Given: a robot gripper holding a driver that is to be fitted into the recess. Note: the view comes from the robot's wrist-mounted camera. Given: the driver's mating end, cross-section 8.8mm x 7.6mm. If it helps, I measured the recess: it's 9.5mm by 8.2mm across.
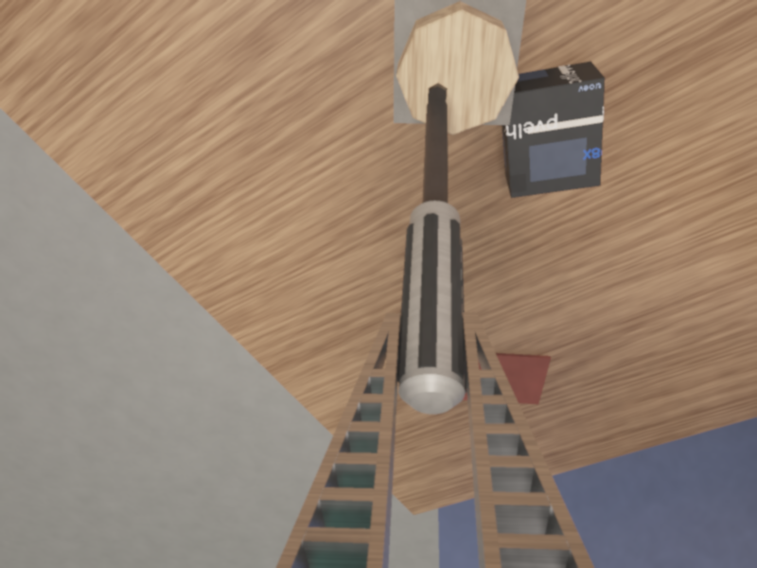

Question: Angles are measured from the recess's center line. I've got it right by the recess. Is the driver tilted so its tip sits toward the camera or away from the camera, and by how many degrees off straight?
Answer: Tip toward the camera, 11°
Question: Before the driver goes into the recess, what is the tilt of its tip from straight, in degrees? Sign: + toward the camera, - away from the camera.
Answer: +11°
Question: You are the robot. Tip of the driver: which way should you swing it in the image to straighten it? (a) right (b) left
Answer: b
